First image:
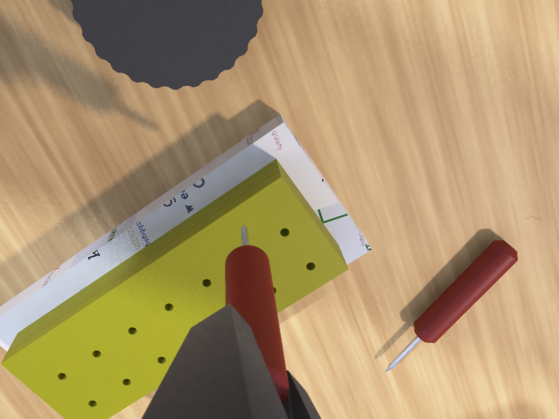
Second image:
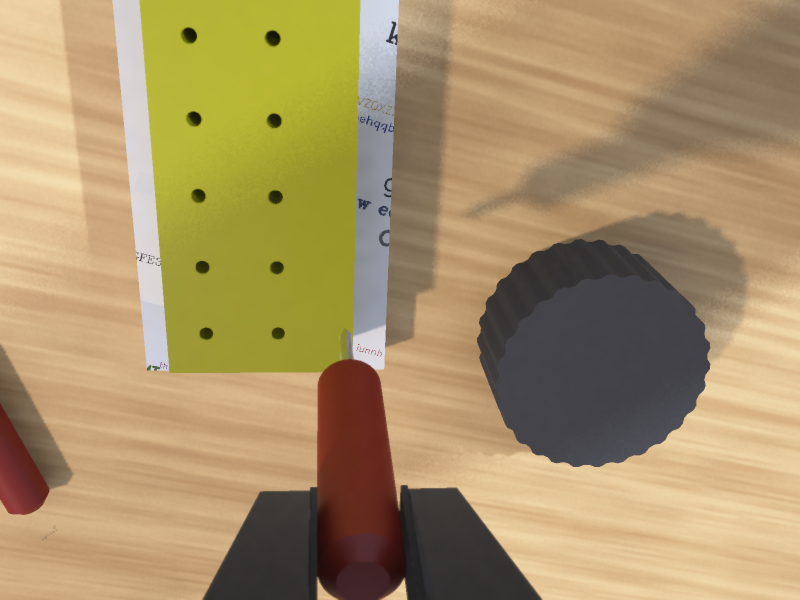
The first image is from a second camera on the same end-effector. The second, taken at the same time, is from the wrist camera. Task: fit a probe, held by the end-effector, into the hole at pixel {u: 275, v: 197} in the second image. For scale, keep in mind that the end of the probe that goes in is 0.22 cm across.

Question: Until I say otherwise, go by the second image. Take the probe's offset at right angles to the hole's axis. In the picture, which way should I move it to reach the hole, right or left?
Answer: left
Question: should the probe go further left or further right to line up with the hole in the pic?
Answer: further left
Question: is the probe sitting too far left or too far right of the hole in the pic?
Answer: too far right
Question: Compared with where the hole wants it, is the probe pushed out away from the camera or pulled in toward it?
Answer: Pushed out
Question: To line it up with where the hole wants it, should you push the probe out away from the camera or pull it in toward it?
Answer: Pull in
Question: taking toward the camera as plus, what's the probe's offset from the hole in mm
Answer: -20.9 mm
